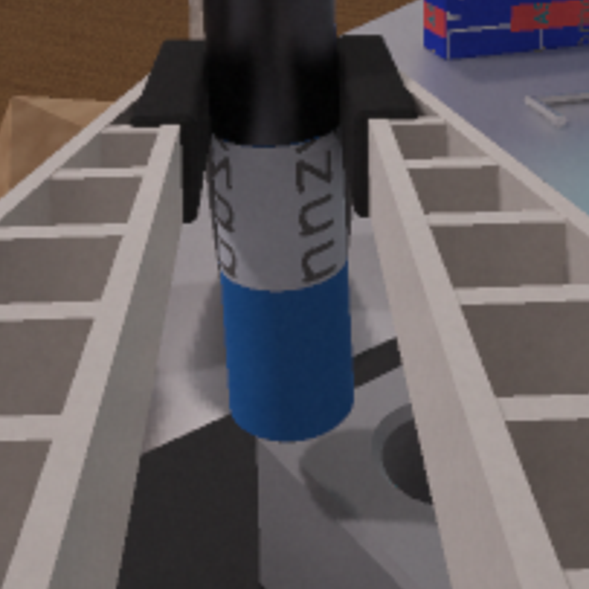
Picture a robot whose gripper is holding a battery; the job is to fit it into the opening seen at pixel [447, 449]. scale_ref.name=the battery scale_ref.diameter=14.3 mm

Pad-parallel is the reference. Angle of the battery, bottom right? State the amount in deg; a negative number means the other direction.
2

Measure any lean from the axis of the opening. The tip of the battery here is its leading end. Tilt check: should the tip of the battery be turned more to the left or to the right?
left

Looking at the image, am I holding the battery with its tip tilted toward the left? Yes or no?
No

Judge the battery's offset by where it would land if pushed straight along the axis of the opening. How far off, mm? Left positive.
18.0 mm

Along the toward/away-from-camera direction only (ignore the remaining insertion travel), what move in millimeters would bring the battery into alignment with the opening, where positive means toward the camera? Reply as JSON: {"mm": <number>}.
{"mm": -3.9}

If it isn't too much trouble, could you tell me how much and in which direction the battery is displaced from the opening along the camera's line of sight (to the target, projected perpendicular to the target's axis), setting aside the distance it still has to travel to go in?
3.9 mm toward the camera
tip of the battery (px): (292, 401)
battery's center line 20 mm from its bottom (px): (282, 236)
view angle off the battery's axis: 55°
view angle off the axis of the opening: 53°
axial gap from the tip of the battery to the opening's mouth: 8.3 mm
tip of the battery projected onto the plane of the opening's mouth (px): (293, 467)
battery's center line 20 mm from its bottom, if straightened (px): (289, 235)
